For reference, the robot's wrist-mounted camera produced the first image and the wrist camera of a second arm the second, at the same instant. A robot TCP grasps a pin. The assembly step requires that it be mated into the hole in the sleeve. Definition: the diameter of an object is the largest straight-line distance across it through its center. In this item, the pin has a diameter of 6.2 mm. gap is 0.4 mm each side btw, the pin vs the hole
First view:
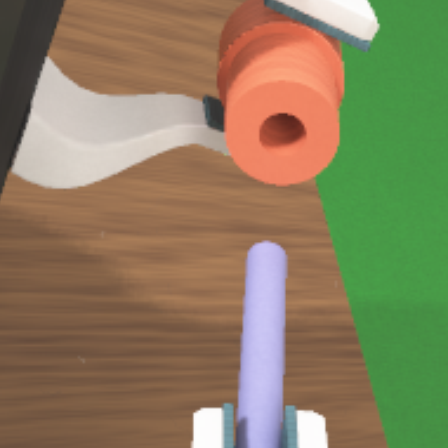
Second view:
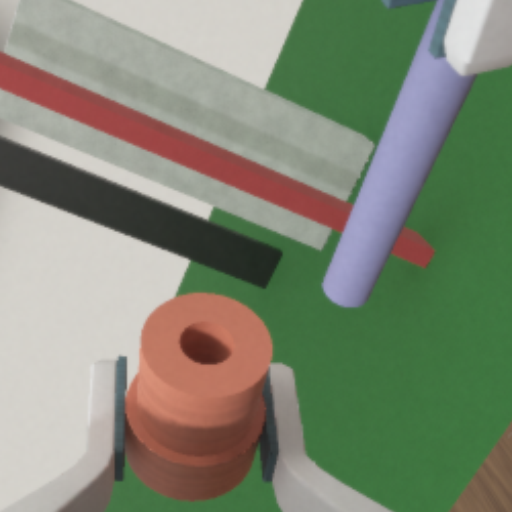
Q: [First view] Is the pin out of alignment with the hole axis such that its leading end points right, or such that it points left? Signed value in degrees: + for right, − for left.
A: 2.1

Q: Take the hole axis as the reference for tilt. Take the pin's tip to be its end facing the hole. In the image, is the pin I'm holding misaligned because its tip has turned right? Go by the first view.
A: Yes

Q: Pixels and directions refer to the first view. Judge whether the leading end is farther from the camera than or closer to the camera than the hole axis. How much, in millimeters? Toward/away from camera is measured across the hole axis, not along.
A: Farther, 18.4 mm

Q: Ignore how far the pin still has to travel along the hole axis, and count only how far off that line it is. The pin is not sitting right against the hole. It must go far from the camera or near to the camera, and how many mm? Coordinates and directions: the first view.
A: Near to the camera, by 18.4 mm.

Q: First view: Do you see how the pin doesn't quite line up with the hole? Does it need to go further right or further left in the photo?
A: It needs to go further right.

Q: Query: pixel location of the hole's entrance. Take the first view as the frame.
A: (282, 135)

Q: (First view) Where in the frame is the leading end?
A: (266, 257)

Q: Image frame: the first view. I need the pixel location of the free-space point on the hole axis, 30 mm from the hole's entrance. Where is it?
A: (286, 266)

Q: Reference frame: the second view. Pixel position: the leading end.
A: (346, 288)

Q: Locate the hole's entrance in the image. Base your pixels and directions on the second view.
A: (206, 343)

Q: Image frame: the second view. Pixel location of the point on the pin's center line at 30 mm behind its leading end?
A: (438, 81)

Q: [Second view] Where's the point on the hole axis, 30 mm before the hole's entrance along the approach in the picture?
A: (240, 144)

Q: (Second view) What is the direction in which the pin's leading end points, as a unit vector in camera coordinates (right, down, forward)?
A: [-0.17, 0.53, 0.83]

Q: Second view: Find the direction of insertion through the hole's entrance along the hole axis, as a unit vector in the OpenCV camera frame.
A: [-0.11, 0.54, 0.83]

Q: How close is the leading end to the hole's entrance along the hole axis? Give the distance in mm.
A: 4.7 mm

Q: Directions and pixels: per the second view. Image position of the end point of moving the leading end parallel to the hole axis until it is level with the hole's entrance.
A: (337, 312)

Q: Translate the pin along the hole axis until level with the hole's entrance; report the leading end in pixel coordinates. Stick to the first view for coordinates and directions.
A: (266, 239)

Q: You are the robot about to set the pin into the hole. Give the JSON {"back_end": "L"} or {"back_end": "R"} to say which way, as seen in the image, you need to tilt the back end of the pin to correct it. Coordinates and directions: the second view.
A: {"back_end": "L"}

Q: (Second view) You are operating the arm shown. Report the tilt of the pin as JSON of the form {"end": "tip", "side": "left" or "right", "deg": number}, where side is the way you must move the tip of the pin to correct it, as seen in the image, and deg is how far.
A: {"end": "tip", "side": "right", "deg": 3.1}

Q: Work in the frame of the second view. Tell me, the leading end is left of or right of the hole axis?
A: Right

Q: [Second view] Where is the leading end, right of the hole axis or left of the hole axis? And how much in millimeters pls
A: Right, 15.2 mm
